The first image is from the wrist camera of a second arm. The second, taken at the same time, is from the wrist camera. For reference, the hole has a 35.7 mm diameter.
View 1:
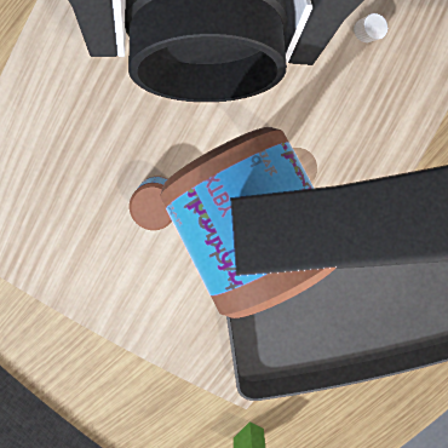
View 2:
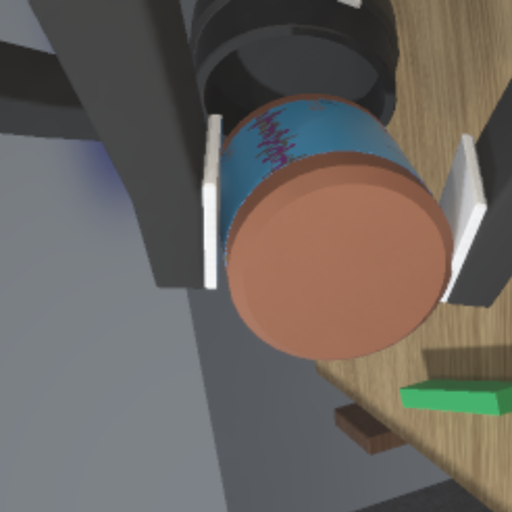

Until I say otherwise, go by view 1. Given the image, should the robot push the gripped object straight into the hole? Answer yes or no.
No. Swing the gripped object's rear end 27.4° left and 4.6° towards the camera, pivoting on its leading end. Shift the gripped object 2 mm left and 2 mm towards the camera. Then guide it straight in.
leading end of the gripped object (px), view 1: (218, 158)
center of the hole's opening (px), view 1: (207, 74)
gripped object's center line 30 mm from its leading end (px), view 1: (275, 267)
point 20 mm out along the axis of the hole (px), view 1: (209, 149)
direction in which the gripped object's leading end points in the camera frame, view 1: [-0.45, -0.88, 0.15]
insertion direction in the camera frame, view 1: [0.02, -0.99, 0.17]
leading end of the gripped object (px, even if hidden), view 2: (306, 177)
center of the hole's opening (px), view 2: (294, 101)
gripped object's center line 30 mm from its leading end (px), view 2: (339, 258)
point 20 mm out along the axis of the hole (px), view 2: (294, 176)
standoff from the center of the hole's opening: 22 mm
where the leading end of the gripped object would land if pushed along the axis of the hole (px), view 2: (305, 94)
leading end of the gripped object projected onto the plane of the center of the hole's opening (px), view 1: (216, 77)
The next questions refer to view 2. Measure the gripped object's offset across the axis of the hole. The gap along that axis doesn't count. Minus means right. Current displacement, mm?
-2 mm
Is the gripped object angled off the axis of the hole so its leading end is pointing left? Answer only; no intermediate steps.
yes
